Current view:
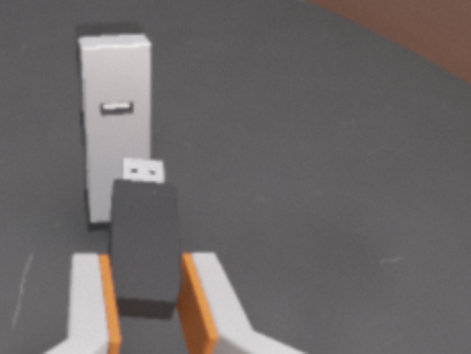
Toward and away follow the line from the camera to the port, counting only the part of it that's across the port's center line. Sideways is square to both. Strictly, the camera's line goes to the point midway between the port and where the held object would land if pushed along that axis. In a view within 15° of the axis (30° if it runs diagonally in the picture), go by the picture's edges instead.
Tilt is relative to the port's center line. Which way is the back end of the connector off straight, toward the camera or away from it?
Away from the camera, by 7°.

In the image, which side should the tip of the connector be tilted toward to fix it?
Left

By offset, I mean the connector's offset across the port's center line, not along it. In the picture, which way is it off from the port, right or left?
right

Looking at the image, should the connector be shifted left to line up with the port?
Yes
